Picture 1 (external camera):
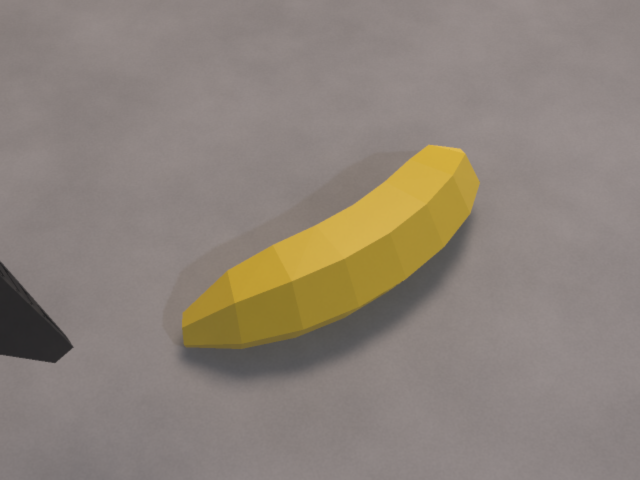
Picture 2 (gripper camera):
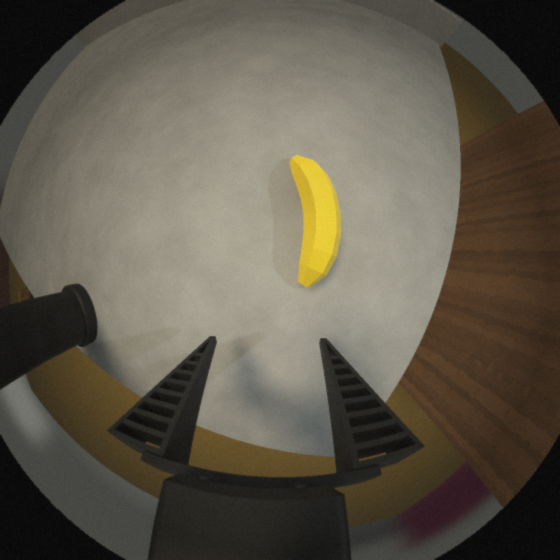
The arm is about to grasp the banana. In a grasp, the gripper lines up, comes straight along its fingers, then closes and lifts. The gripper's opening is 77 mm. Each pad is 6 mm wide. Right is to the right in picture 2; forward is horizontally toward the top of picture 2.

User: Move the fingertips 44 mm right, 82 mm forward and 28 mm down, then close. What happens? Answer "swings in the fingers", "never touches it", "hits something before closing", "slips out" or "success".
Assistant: success

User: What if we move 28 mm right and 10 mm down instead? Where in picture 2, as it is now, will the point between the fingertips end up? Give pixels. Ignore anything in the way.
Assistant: (303, 335)

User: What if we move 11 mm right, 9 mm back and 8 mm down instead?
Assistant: (281, 347)

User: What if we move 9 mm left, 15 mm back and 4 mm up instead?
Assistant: (255, 361)

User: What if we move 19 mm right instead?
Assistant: (292, 341)

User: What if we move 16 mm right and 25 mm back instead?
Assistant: (288, 369)

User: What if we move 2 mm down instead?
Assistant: (267, 340)

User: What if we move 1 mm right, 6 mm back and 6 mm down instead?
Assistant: (269, 344)
